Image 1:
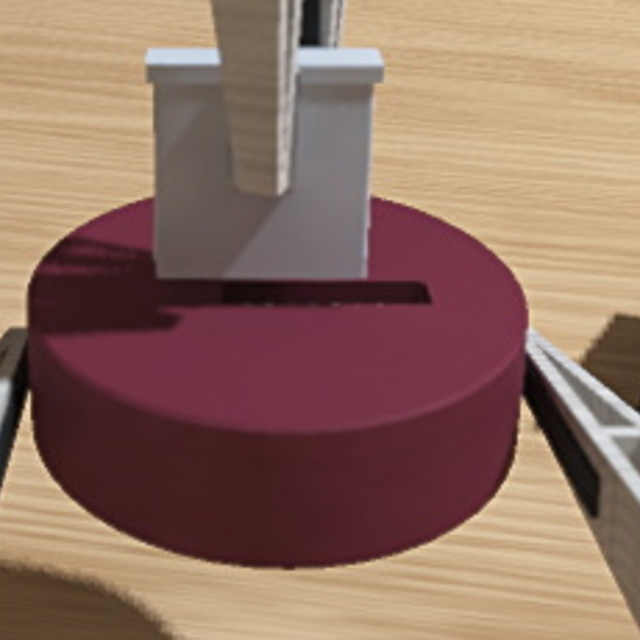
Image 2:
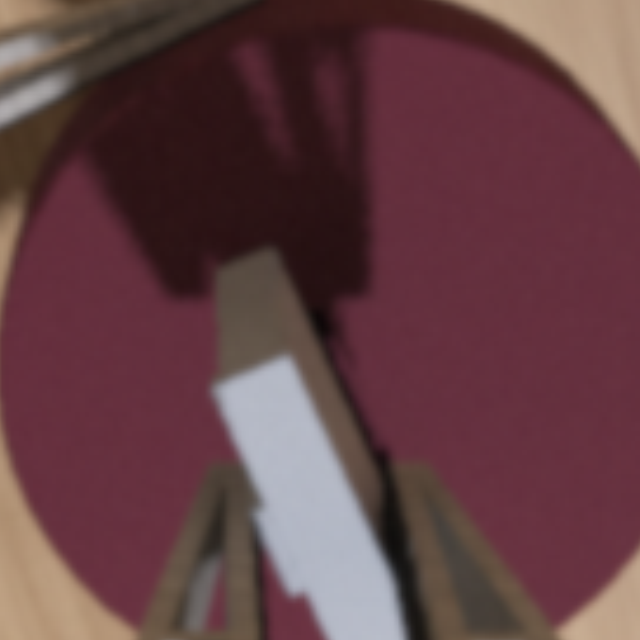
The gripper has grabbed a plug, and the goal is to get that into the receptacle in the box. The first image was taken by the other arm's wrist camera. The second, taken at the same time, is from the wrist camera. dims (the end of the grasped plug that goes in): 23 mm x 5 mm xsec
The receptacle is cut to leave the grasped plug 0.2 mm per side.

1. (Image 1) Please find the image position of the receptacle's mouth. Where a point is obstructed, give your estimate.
(325, 293)
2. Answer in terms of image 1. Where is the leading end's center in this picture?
(259, 269)
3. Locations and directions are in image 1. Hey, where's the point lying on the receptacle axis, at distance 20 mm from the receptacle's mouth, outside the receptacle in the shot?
(331, 127)
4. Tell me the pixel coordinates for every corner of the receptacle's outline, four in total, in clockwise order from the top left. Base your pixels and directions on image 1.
(220, 281), (425, 281), (433, 305), (221, 305)
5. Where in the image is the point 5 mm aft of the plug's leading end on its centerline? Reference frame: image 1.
(260, 228)
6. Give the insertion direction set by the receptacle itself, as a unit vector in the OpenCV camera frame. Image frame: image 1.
[0.00, 0.95, 0.31]
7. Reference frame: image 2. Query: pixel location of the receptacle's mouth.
(349, 446)
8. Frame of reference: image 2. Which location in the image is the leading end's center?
(302, 387)
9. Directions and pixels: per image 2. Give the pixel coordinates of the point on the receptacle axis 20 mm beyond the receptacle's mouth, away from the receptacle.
(371, 563)
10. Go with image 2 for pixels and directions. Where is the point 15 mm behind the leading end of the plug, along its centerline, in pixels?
(314, 469)
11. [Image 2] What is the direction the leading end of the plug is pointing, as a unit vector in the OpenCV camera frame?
[0.00, -0.22, 0.98]
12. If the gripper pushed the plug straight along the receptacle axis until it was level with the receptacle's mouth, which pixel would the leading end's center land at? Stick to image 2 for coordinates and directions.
(300, 370)
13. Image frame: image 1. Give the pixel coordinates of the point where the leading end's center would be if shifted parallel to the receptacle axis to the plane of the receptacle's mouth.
(259, 297)
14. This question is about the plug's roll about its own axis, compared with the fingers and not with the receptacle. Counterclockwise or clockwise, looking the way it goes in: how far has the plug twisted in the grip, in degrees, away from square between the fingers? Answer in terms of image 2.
counterclockwise, 24 degrees
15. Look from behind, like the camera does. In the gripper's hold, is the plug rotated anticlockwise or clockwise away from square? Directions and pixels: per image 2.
It's rotated anticlockwise by 24 degrees.
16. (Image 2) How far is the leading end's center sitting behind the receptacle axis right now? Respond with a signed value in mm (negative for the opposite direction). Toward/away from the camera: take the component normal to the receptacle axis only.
-7.0
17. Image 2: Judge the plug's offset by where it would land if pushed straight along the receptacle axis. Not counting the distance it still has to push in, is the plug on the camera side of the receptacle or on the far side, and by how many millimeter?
On the camera side, 7.0 mm.
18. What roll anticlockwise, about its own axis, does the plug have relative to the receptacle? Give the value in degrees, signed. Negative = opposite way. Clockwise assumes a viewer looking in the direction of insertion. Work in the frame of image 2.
0
